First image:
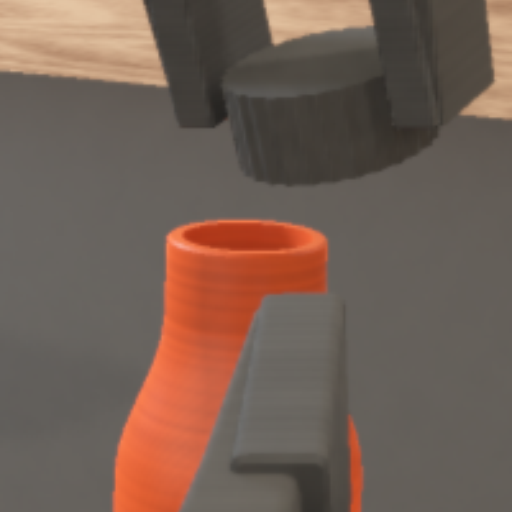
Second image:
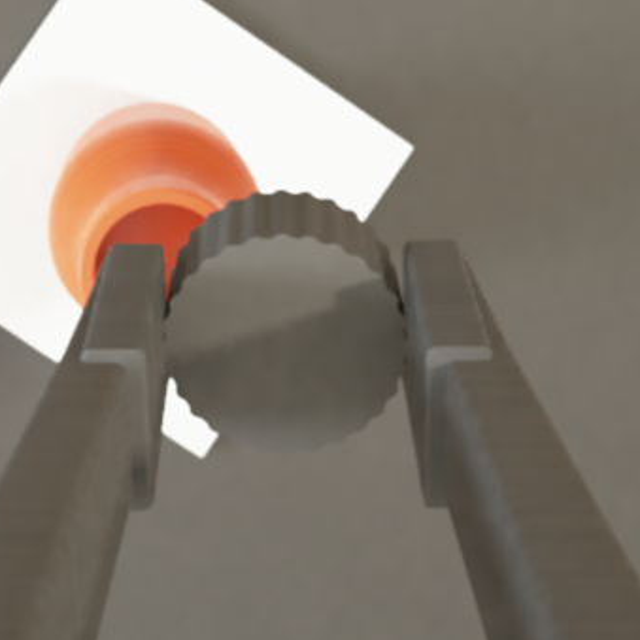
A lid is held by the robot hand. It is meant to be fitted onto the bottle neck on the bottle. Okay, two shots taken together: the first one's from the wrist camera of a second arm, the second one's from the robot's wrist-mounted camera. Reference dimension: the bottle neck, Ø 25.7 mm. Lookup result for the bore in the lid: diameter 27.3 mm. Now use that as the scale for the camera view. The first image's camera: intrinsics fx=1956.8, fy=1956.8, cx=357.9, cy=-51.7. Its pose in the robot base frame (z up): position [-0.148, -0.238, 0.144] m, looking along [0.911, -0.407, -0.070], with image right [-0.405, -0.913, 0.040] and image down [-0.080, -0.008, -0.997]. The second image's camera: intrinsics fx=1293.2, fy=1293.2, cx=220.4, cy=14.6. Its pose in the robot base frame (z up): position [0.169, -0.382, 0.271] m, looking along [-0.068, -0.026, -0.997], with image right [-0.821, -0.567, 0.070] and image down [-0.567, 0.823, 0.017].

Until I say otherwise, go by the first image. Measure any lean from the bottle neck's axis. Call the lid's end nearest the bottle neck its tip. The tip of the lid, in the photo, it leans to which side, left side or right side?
right

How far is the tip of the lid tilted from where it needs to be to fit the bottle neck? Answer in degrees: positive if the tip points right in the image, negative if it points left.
+13°

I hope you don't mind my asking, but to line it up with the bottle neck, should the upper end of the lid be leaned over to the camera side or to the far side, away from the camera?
Far side

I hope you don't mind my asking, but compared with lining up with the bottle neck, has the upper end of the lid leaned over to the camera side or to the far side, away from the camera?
Camera side

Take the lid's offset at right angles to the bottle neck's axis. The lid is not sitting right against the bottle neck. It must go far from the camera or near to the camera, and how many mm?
Far from the camera, by 9 mm.

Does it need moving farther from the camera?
Yes.

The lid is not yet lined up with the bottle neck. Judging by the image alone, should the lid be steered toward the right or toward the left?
Toward the left

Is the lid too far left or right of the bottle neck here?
right
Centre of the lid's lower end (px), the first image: (340, 144)
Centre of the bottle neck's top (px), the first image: (247, 236)
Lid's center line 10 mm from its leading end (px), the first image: (327, 84)
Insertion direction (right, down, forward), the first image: [-0.04, 1.00, 0.07]
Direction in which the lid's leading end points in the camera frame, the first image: [0.19, 0.95, 0.24]
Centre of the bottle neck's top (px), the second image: (162, 272)
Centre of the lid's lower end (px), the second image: (283, 293)
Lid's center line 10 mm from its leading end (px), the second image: (284, 331)
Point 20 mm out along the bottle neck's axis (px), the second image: (166, 304)
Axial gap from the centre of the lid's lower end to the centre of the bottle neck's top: 17 mm
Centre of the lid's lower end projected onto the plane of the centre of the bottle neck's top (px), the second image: (270, 268)
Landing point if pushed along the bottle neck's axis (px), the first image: (335, 251)
